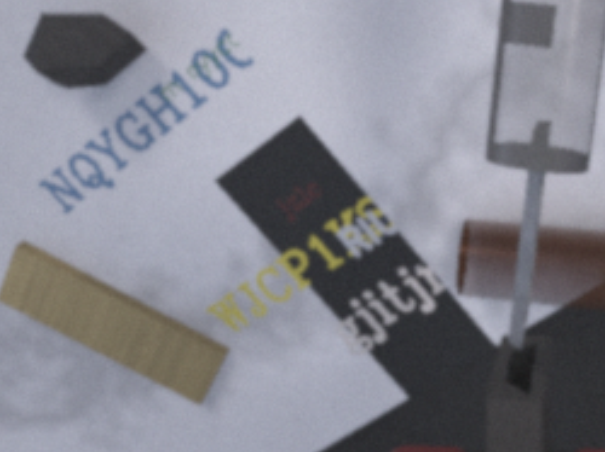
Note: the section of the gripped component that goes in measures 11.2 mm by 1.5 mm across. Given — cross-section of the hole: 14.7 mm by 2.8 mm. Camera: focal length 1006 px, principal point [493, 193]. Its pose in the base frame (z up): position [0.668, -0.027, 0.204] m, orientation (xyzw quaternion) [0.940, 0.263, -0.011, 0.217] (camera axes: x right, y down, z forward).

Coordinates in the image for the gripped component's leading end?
[518, 330]
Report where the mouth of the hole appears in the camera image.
[521, 365]
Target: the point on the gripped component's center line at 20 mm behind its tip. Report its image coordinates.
[539, 146]
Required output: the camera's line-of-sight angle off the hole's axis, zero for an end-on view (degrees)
67.4
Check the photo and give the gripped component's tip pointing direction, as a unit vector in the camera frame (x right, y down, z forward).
[-0.10, 0.97, 0.24]
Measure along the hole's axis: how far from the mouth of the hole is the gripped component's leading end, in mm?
5 mm
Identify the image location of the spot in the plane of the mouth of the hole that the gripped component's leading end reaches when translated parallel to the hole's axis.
[517, 375]
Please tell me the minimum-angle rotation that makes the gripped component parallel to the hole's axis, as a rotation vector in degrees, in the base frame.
[-1, 1, 6]
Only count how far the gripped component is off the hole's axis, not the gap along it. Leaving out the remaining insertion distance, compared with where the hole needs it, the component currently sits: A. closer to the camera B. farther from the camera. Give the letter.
A
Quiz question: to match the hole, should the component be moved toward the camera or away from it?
Away from it
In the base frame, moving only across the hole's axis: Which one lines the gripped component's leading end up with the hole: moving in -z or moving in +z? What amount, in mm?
3 mm -z
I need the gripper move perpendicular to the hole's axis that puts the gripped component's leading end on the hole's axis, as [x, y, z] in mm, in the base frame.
[0.3, -0.4, -2.8]
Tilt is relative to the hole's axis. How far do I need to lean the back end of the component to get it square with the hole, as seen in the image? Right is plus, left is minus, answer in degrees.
-6.0°
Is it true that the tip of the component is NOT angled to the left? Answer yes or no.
no
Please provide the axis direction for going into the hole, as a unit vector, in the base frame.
[0.51, -0.84, 0.19]
